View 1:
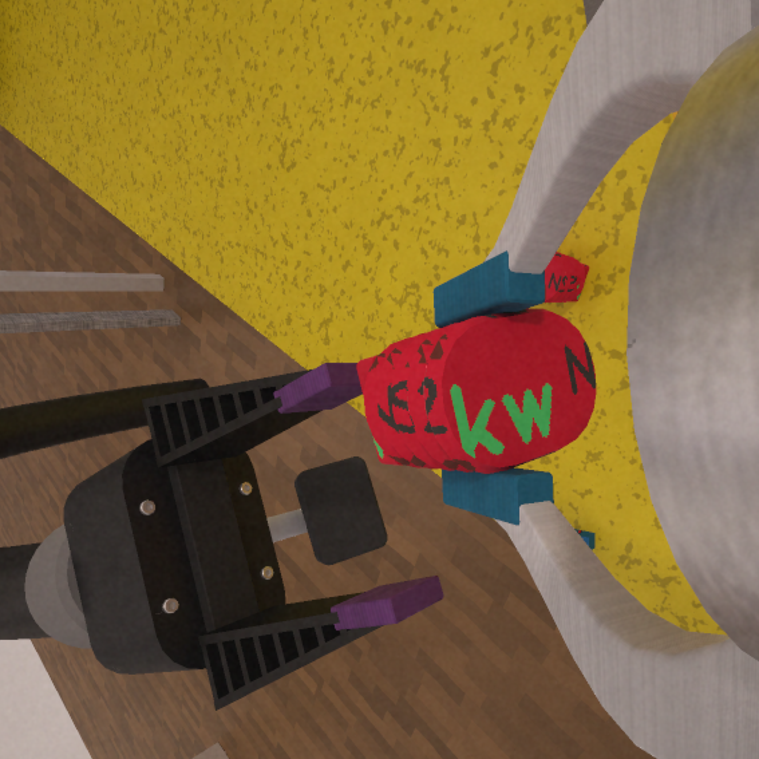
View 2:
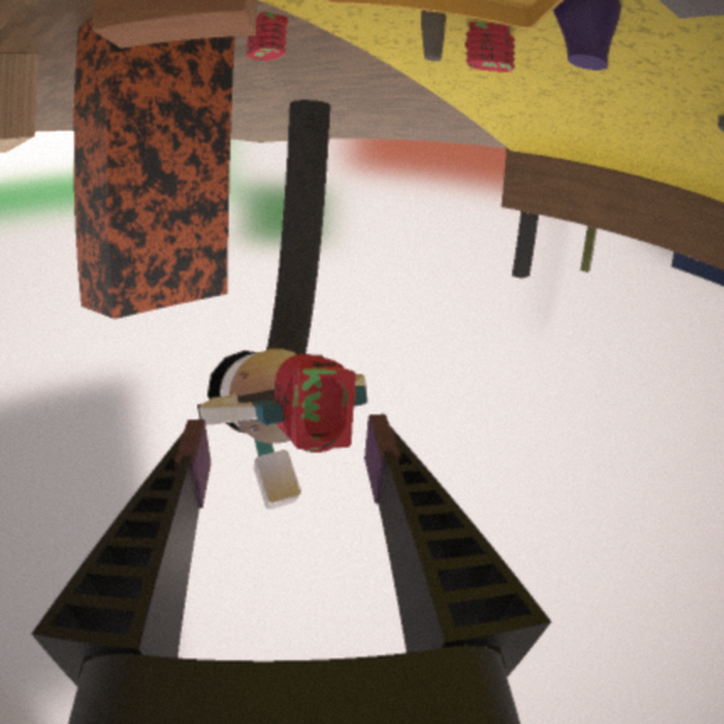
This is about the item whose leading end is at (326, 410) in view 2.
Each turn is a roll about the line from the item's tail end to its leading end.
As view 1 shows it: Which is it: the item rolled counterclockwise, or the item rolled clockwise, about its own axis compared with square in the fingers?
Counterclockwise
